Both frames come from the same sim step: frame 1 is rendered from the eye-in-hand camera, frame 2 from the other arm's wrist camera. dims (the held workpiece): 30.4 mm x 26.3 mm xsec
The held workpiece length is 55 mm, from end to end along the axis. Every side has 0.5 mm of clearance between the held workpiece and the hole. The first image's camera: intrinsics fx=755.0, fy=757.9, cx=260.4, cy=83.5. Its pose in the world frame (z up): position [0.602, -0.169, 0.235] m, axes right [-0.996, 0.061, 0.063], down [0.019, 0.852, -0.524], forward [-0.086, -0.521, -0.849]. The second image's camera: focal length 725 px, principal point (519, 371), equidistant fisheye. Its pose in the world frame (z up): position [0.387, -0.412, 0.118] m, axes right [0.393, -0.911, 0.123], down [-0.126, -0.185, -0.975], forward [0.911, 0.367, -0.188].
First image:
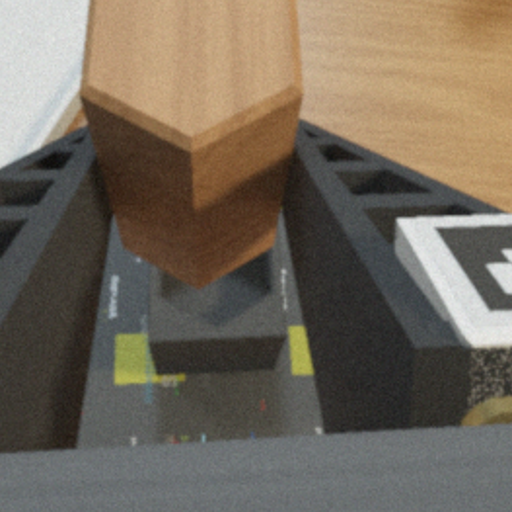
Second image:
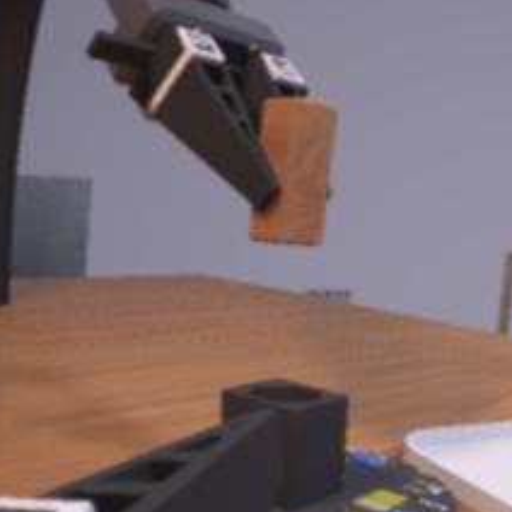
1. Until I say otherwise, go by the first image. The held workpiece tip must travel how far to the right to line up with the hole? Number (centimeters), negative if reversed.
0.4

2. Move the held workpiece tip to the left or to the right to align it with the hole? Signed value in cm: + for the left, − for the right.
-0.4

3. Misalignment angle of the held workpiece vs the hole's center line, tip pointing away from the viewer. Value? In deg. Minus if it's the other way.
0

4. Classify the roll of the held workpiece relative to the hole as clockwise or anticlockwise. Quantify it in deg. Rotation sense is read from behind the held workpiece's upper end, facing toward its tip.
Clockwise, 1°

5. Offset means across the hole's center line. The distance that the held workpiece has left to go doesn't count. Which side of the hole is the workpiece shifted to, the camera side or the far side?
The camera side, 9 mm.

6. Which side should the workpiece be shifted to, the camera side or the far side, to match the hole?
The far side, 9 mm.

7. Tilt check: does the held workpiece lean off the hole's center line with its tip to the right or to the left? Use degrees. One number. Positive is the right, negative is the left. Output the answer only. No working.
0
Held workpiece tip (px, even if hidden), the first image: (199, 209)
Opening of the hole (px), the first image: (215, 262)
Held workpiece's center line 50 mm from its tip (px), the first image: (193, 56)
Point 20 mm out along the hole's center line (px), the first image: (216, 233)
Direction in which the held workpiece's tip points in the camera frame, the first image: [-0.06, 0.52, 0.85]
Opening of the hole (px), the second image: (285, 392)
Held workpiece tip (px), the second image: (285, 243)
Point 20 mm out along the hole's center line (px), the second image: (288, 341)
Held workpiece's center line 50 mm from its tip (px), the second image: (300, 115)
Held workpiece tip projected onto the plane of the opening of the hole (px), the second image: (275, 386)
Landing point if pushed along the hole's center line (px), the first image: (200, 297)
